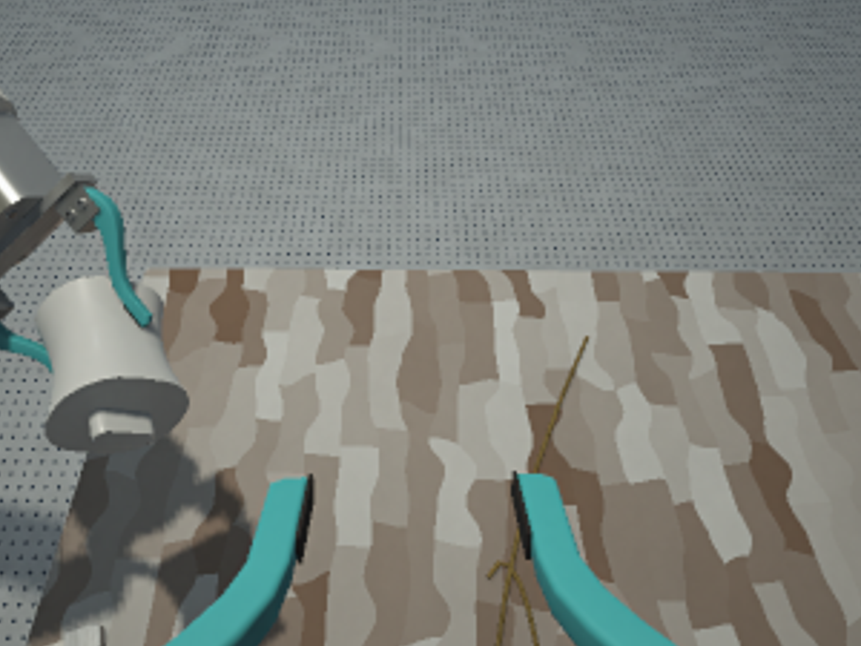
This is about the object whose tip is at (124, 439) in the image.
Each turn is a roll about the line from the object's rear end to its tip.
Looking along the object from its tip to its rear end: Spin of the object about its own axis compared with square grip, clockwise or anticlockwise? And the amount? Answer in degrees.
11 degrees anticlockwise

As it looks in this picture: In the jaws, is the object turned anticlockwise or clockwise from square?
Anticlockwise
